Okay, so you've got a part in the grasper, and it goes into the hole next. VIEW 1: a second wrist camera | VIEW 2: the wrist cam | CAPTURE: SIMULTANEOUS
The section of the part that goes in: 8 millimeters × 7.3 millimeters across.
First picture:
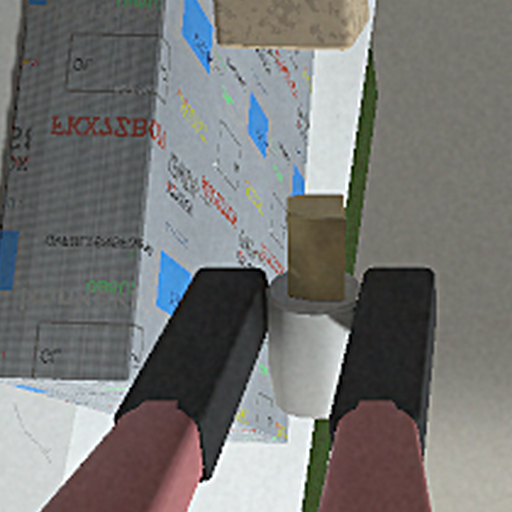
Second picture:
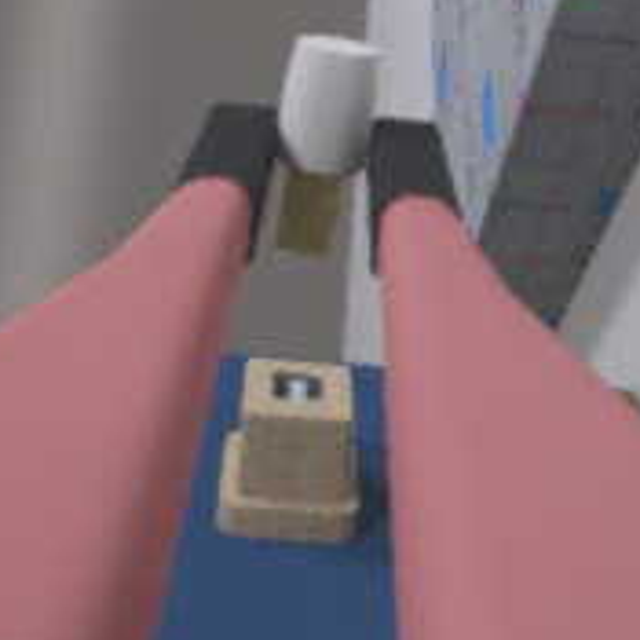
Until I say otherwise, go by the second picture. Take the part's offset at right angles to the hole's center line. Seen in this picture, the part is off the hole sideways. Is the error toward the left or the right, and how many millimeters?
Toward the left, 1.1 mm

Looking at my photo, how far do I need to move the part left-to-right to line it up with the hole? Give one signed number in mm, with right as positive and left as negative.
+1.1 mm

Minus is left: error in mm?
-1.1 mm

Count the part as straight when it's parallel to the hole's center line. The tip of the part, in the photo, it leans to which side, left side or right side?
left
